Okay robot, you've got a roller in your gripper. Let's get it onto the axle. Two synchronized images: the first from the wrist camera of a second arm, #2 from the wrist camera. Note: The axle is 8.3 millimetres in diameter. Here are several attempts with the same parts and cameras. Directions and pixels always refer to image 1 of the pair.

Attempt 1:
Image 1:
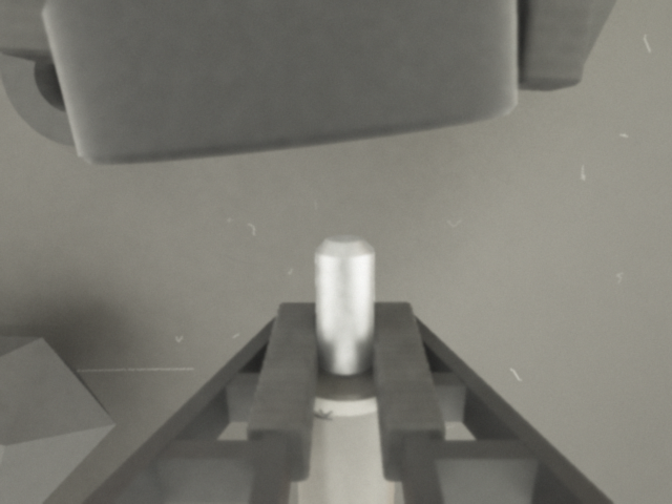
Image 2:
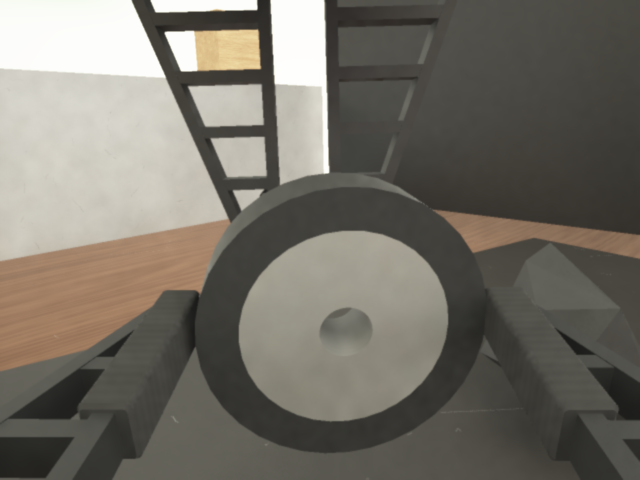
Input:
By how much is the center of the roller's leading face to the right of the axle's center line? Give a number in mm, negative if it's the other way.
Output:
-5.2
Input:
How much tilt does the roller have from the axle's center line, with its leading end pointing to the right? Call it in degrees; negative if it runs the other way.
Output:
6
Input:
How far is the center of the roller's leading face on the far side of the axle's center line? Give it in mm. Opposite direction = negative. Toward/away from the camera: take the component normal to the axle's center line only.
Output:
-7.7

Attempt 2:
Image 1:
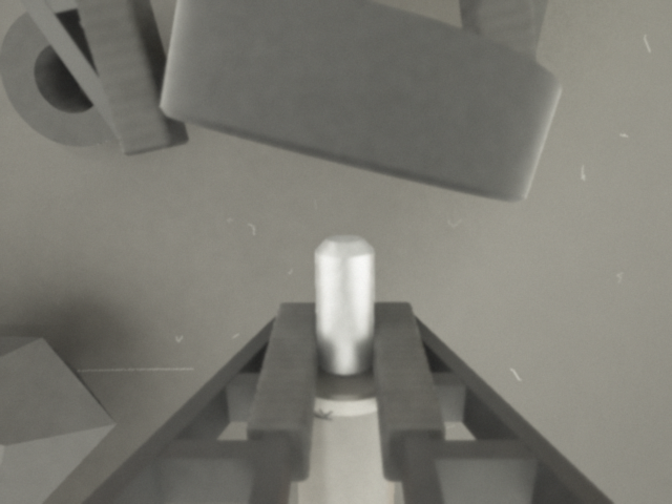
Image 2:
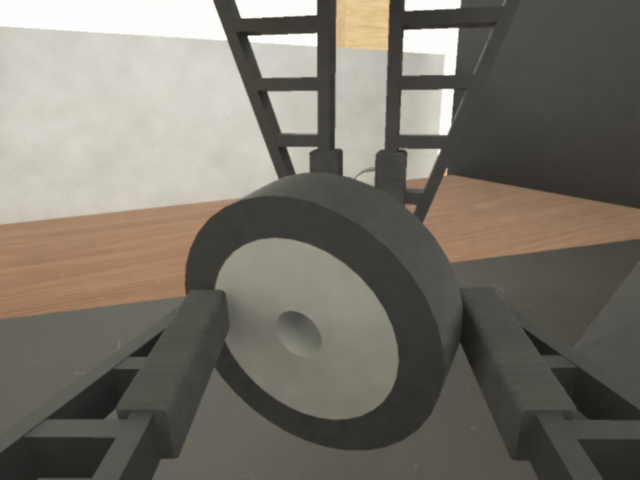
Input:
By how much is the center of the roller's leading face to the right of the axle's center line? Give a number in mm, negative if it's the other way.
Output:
0.0
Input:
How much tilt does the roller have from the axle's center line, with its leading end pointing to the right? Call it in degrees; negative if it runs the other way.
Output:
-14
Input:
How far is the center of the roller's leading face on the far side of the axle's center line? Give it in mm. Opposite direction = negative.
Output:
0.0

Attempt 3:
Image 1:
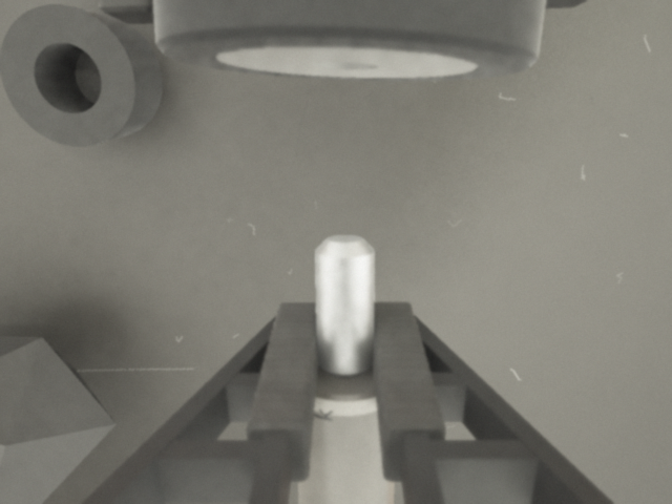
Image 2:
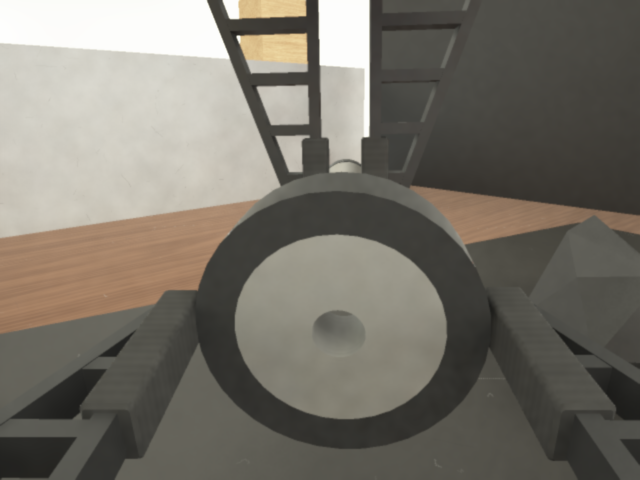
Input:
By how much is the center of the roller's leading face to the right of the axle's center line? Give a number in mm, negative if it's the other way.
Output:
0.3
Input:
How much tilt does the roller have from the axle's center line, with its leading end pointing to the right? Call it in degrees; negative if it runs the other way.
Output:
-3
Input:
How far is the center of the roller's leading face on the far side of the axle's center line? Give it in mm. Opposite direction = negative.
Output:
2.1

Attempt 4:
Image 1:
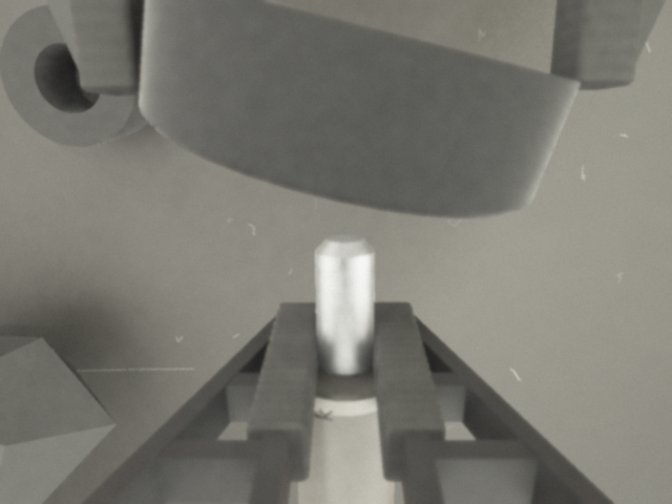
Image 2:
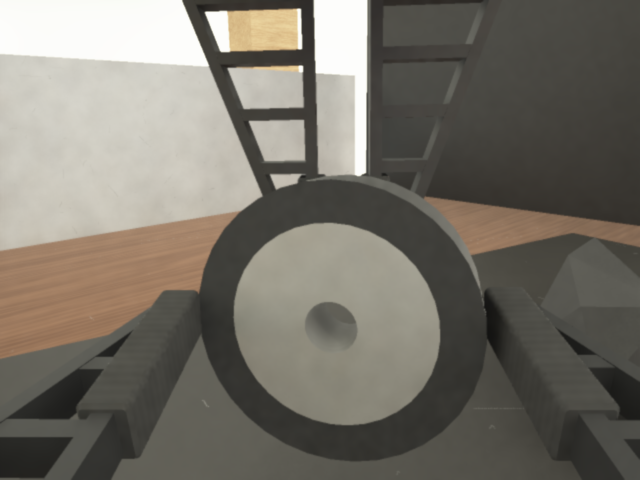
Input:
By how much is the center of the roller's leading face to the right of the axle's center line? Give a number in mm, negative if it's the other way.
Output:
-0.4
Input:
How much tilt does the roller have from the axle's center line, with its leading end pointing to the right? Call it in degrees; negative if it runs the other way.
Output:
-14
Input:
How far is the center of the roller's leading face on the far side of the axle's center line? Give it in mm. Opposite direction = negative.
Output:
-4.0

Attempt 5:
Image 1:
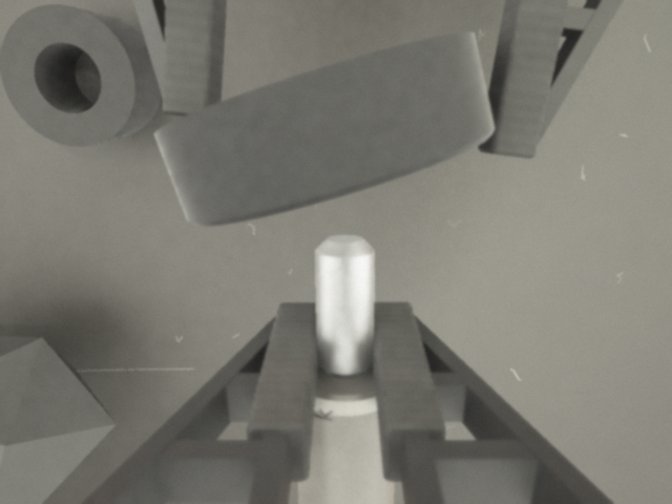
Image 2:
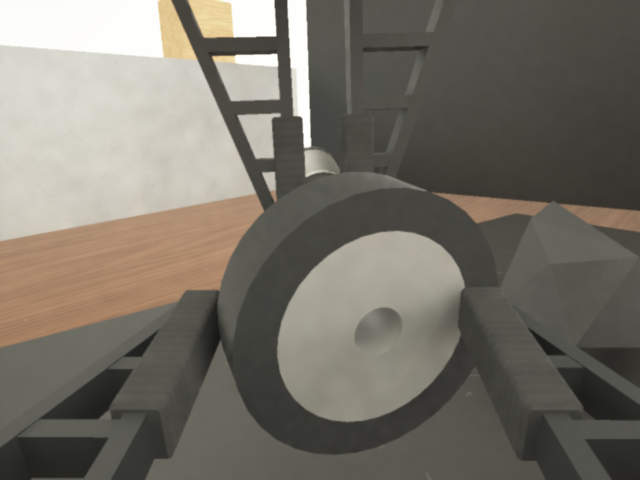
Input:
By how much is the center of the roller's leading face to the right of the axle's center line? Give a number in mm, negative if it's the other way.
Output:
-0.8
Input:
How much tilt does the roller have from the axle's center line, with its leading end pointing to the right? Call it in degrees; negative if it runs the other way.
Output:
16
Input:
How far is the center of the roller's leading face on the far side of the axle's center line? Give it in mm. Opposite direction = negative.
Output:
9.6

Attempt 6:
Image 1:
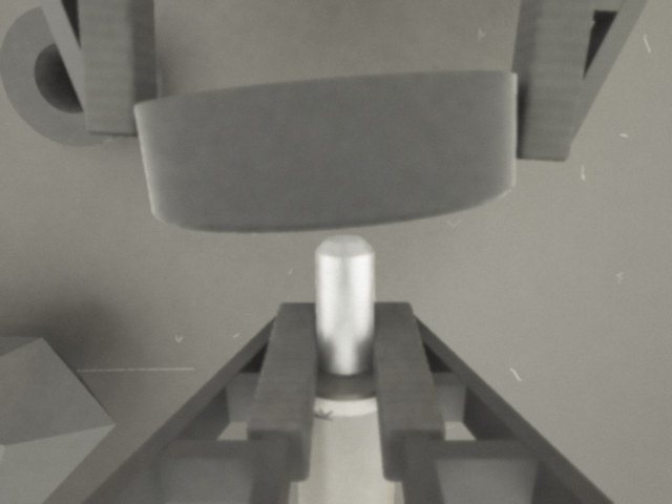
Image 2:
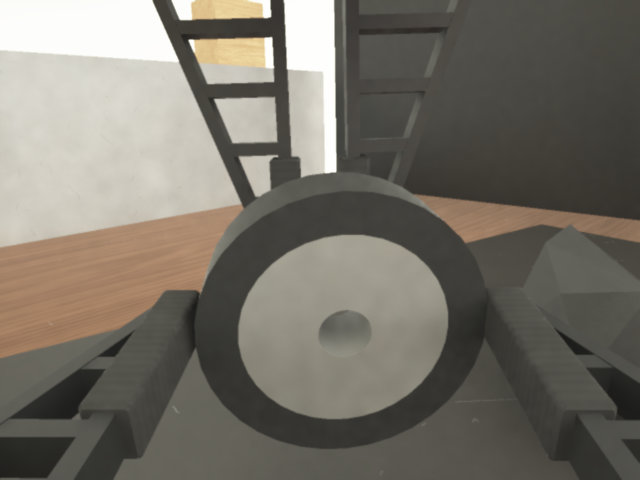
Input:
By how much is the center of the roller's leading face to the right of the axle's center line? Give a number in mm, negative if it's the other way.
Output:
-1.5
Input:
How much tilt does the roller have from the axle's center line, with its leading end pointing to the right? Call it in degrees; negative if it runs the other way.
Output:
4
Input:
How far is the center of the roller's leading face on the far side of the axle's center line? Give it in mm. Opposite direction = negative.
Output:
0.8
